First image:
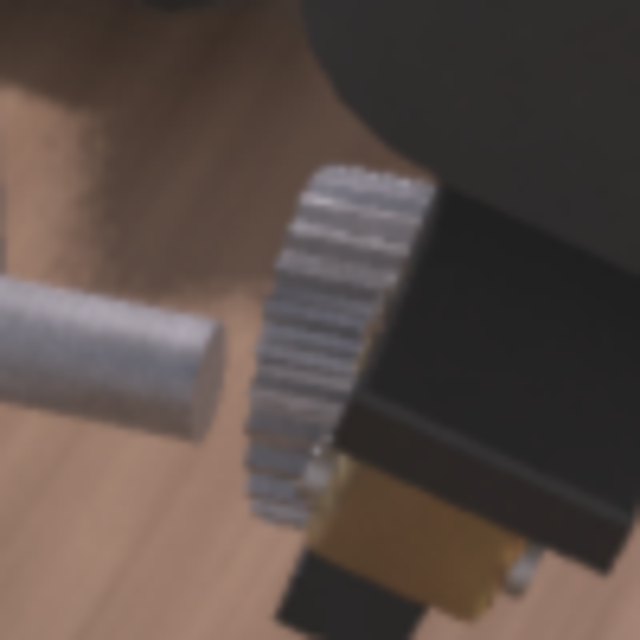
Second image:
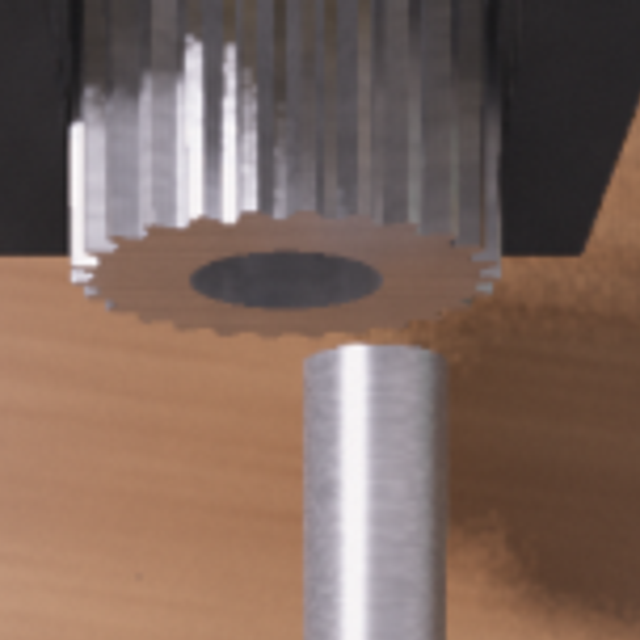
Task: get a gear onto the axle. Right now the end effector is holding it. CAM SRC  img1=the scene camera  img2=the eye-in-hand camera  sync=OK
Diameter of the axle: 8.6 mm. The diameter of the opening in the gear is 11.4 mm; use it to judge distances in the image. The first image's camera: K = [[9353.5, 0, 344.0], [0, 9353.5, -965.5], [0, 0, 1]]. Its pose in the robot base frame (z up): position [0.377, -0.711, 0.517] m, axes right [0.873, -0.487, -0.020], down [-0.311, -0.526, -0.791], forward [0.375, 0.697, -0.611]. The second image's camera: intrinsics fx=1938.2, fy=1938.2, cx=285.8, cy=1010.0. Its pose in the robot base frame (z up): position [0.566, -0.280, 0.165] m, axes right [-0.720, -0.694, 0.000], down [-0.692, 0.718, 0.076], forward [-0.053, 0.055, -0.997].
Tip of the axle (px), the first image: (209,382)
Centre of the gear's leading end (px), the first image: (297,343)
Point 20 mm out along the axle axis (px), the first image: (487,440)
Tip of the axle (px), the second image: (375,364)
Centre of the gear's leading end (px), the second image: (286,281)
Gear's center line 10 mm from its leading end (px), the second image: (286,105)
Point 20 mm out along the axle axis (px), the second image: (376,12)
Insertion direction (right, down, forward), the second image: [0.00, 1.00, 0.08]
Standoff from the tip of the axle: 0.5 cm
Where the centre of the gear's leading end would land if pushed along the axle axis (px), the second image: (286,364)
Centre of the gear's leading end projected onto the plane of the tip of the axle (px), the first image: (232,330)

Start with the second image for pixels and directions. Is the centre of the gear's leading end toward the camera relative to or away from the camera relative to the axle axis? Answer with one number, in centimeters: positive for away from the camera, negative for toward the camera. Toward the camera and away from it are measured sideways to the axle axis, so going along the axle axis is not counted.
0.0

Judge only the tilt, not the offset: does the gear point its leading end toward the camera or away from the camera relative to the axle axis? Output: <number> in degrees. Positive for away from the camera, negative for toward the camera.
0

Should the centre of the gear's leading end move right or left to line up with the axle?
Right

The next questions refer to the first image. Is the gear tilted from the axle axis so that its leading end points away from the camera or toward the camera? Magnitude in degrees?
0°

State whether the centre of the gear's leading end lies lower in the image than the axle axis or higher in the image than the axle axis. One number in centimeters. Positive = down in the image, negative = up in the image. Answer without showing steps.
-0.4

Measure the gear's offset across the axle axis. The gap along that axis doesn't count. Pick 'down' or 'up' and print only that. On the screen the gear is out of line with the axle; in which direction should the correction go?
down
